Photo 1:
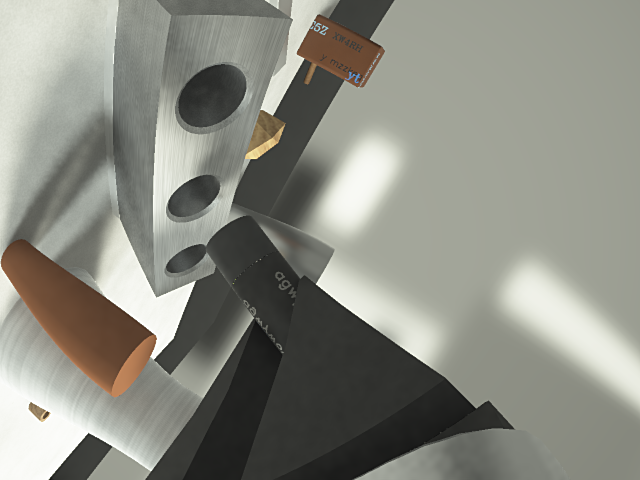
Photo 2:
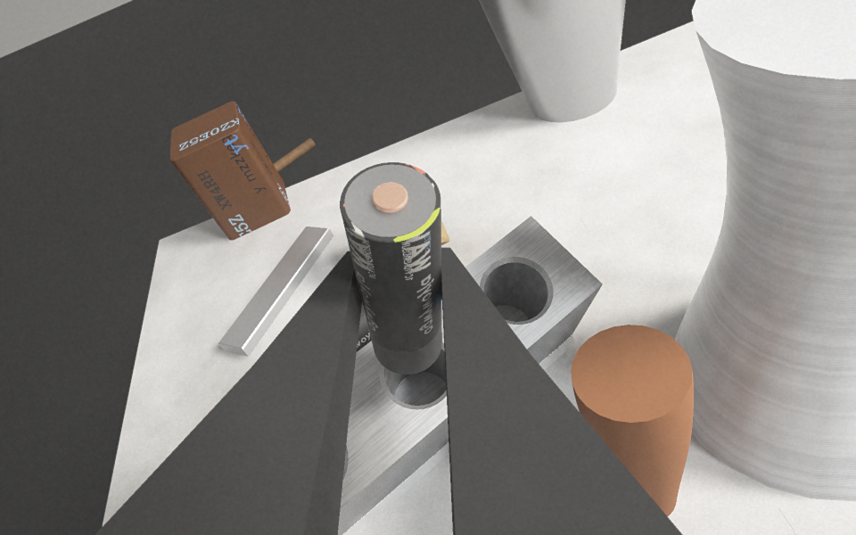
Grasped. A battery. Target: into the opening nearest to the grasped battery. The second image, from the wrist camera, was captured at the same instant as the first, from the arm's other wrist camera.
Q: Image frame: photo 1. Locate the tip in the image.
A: [229, 234]
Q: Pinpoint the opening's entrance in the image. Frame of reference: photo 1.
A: [196, 199]
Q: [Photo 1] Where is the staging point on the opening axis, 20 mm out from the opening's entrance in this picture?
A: [221, 239]
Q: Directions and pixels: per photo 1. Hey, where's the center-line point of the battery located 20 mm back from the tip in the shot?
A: [261, 277]
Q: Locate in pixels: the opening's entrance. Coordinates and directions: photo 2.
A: [417, 370]
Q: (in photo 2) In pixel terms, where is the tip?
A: [407, 342]
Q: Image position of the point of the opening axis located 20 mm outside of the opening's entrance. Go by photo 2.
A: [414, 353]
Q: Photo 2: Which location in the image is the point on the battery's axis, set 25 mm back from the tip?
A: [402, 303]
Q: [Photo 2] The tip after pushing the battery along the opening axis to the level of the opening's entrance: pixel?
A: [410, 359]
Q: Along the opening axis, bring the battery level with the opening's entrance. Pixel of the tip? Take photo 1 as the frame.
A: [206, 197]
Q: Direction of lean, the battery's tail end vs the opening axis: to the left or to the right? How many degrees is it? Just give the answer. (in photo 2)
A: right, 2 deg
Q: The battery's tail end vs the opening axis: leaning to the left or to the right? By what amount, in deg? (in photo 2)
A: right, 2 deg
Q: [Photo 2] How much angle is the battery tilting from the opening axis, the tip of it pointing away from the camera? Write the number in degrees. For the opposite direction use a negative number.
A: -7
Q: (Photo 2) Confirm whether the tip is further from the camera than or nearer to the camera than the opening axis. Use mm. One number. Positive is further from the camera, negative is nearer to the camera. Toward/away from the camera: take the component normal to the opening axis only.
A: 4.1
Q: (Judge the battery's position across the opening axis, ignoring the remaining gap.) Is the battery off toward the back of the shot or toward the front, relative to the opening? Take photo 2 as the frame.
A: Toward the back
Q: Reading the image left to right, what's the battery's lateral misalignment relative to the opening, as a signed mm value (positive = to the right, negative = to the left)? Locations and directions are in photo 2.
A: -1.5 mm
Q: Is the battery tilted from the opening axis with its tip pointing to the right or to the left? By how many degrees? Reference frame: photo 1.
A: left, 3 deg
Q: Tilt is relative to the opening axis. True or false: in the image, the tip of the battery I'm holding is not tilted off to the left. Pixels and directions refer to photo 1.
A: False
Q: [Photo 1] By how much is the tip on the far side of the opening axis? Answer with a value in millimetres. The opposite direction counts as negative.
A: 2.5
